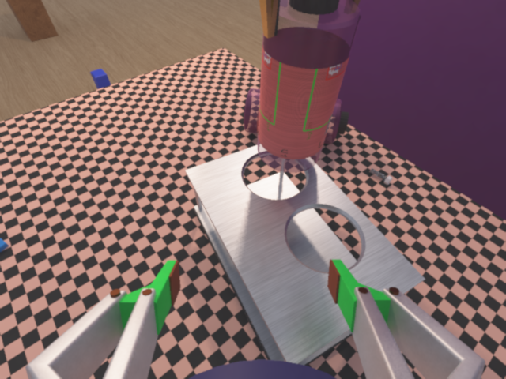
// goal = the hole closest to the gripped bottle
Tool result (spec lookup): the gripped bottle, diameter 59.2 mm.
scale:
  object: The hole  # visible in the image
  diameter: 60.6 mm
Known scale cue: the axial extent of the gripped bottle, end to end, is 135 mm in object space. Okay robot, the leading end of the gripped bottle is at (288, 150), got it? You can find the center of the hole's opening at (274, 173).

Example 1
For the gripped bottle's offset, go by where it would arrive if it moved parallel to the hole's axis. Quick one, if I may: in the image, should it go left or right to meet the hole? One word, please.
left
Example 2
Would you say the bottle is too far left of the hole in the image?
No
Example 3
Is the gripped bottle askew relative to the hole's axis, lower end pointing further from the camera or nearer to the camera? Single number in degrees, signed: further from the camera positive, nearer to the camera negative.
+2
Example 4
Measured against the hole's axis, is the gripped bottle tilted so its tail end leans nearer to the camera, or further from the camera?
Nearer
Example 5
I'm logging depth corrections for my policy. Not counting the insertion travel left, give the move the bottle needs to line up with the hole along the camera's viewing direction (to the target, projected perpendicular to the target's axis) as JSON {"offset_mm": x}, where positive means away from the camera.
{"offset_mm": -17.5}
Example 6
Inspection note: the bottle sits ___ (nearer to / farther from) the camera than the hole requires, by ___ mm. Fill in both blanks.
Farther from, 17.5 mm
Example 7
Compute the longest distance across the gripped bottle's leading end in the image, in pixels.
58 px
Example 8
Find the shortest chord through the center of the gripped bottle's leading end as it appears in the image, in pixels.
40 px
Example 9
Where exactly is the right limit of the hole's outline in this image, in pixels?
(306, 177)
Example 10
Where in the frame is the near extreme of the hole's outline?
(271, 197)
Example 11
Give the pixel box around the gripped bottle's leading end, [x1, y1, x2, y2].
[259, 131, 317, 172]
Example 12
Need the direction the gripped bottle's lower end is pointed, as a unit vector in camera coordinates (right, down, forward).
[-0.03, 0.61, 0.79]
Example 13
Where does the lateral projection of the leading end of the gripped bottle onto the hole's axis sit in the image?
(276, 162)
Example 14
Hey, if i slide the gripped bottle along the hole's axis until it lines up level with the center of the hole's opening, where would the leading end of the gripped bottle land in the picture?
(286, 161)
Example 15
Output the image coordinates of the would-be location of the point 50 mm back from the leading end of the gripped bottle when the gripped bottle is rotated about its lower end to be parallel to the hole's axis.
(295, 105)
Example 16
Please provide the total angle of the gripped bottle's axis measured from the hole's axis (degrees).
2°
